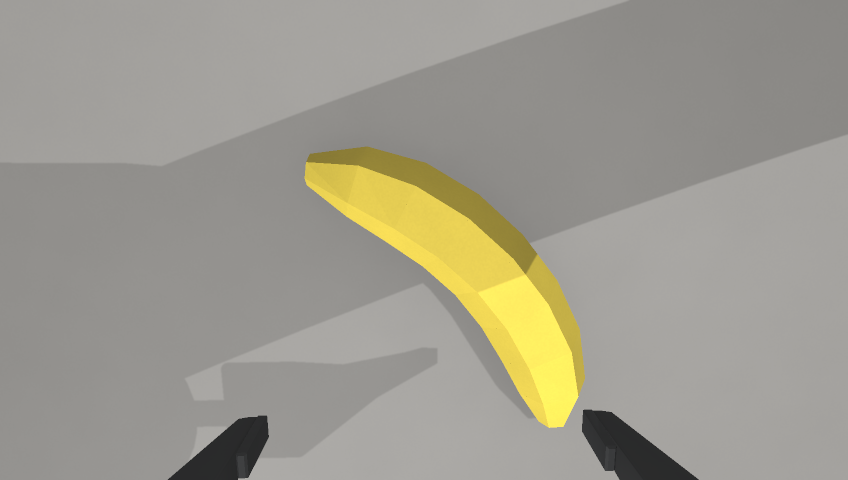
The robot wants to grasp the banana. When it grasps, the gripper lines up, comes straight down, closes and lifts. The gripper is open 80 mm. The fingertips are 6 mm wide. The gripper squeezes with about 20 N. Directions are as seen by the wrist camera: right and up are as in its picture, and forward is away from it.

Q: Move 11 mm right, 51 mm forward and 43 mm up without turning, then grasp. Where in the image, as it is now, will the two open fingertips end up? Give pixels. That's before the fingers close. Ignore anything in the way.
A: [345, 250] and [566, 247]

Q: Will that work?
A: Yes.
